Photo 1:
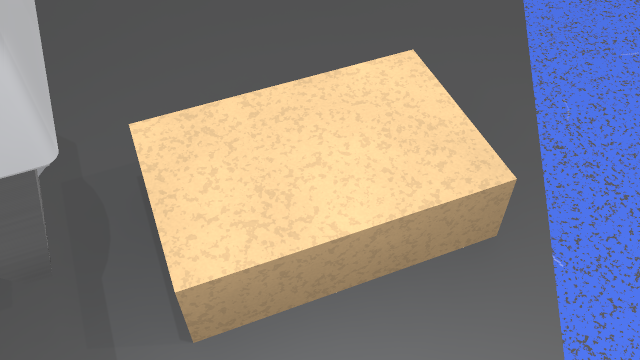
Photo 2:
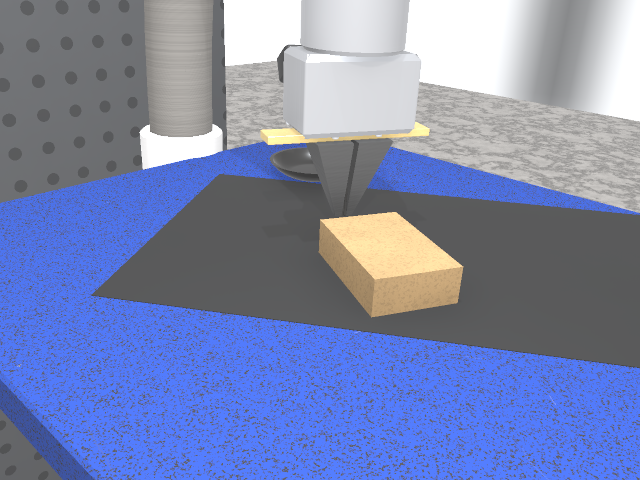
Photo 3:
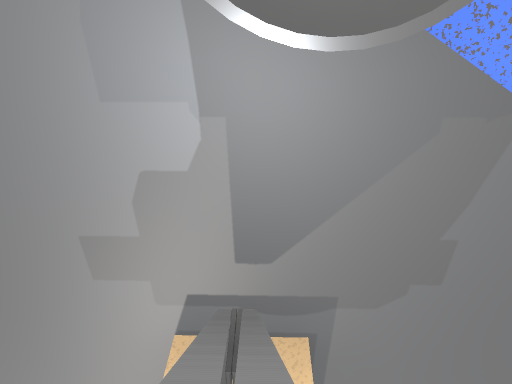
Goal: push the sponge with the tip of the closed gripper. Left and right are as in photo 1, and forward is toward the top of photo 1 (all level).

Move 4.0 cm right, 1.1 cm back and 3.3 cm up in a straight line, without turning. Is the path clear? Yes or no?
Yes
